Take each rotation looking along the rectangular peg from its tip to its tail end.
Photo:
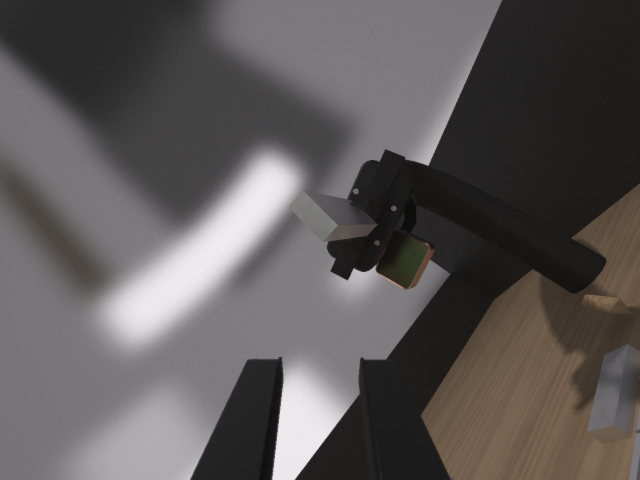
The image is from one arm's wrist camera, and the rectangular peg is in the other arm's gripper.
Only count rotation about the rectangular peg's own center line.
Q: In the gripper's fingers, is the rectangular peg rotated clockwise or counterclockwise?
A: Clockwise
